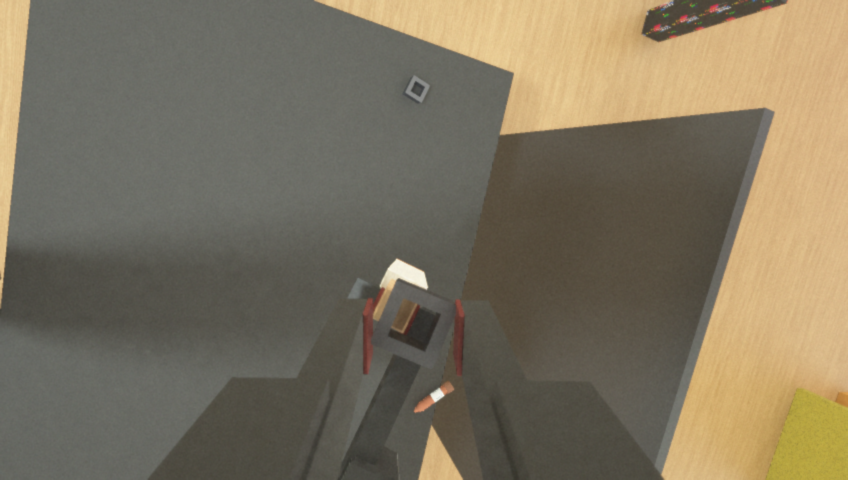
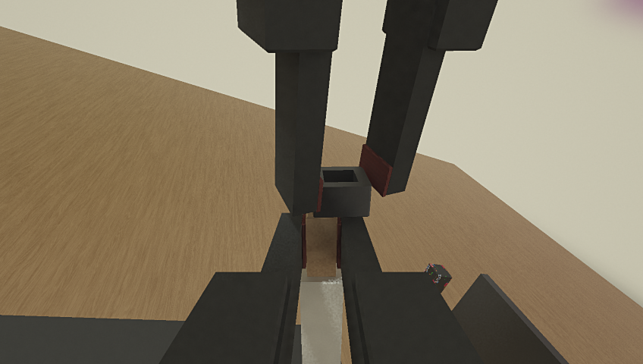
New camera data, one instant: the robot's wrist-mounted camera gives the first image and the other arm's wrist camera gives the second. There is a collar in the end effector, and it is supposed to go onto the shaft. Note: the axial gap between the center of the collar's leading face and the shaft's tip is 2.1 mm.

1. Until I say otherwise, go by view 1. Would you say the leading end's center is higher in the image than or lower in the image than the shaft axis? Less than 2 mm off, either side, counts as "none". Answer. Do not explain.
lower
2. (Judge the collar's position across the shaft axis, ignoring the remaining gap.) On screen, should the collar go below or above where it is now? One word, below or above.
above
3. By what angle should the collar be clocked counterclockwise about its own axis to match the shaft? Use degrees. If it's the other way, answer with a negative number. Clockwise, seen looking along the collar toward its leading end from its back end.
-3
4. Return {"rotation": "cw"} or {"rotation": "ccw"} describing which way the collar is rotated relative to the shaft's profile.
{"rotation": "ccw"}
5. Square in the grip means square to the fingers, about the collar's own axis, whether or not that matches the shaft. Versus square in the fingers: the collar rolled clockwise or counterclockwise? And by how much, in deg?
clockwise, 22 degrees
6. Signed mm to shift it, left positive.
7 mm
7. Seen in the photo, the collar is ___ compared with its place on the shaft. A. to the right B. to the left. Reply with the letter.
A
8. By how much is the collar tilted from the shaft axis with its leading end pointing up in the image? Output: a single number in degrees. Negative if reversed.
-1
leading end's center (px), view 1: (413, 317)
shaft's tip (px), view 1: (394, 310)
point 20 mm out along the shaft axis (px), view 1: (391, 320)
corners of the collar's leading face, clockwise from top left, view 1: (397, 277), (454, 301), (430, 358), (372, 334)
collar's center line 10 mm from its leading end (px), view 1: (414, 322)
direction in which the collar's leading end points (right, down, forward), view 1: [-0.04, 0.01, 1.00]
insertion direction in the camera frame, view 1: [-0.02, 0.00, 1.00]
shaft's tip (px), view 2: (321, 209)
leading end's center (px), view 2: (338, 204)
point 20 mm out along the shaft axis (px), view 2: (321, 169)
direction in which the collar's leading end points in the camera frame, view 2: [-0.01, 0.92, 0.38]
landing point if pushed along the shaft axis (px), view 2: (338, 208)
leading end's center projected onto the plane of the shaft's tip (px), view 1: (413, 316)
